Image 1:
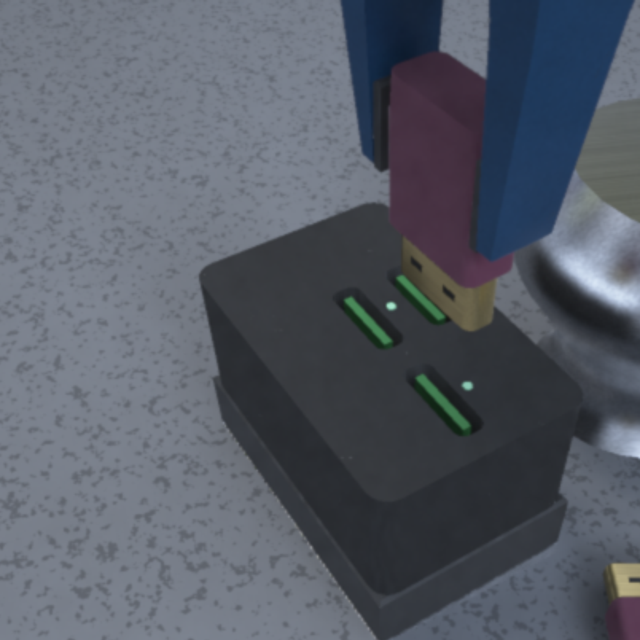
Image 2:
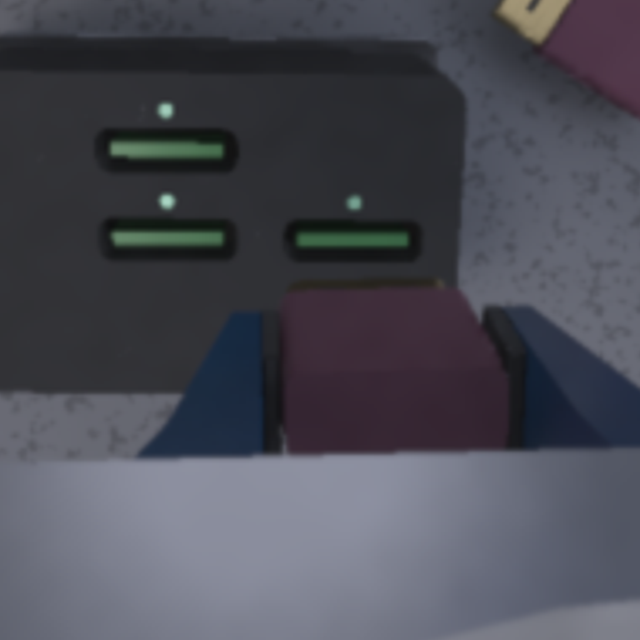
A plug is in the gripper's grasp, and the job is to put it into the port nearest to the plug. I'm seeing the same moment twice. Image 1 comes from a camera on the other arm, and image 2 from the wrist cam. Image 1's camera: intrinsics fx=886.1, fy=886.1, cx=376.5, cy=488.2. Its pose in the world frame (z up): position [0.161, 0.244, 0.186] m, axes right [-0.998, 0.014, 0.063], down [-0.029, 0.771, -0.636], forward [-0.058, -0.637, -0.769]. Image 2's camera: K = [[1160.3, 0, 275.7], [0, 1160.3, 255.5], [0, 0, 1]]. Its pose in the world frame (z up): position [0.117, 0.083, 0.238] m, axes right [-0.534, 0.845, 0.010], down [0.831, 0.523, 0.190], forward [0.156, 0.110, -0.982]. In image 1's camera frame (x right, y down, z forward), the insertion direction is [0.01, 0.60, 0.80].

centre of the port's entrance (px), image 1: (442, 398)
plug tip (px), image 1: (445, 294)
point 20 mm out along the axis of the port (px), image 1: (448, 326)
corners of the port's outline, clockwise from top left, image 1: (399, 372), (426, 360), (488, 425), (460, 440)
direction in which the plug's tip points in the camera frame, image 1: [0.01, 0.60, 0.80]
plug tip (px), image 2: (365, 301)
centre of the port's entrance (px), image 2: (353, 241)
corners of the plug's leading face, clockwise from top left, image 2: (285, 279), (446, 276), (445, 322), (286, 325)
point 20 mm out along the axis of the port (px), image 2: (363, 278)
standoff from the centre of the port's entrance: 28.1 mm
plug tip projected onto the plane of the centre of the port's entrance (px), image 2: (351, 246)
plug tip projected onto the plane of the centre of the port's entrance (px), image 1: (438, 399)
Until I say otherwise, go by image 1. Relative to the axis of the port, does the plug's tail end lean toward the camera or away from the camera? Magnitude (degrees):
0.0 degrees
